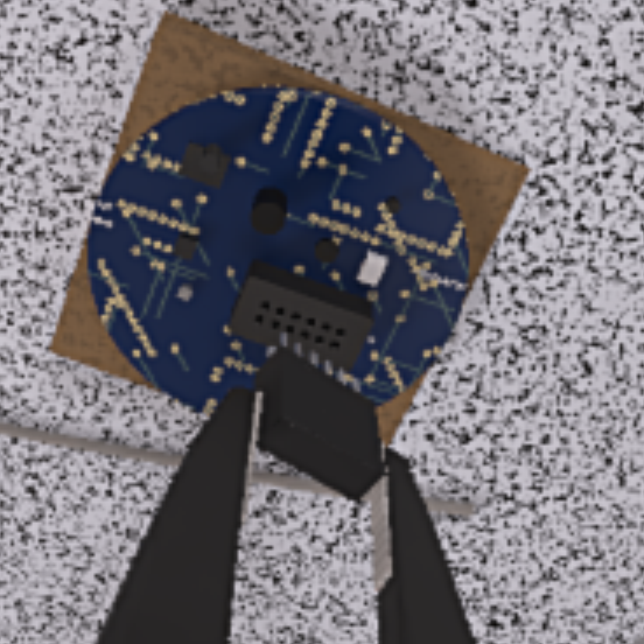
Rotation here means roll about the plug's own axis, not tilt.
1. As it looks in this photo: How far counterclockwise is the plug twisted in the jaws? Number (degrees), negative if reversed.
-11

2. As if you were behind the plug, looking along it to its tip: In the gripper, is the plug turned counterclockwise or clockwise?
Clockwise
